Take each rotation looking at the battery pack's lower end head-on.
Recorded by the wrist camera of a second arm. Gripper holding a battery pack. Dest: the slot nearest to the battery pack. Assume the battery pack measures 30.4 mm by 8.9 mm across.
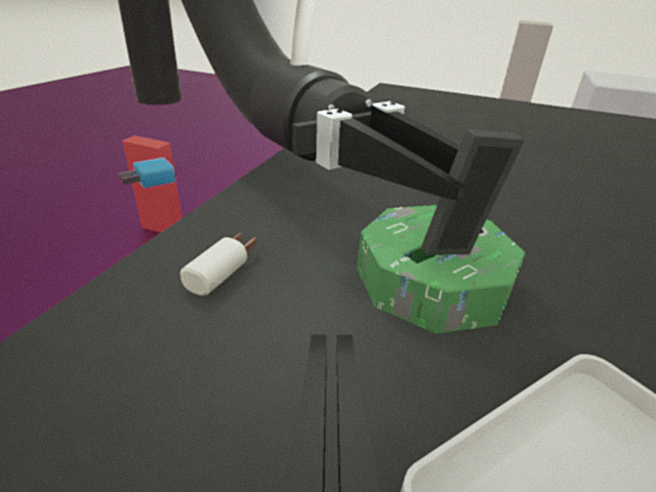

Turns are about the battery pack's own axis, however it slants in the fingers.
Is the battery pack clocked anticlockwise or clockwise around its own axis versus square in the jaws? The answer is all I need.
anticlockwise
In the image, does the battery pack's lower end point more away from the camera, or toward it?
away
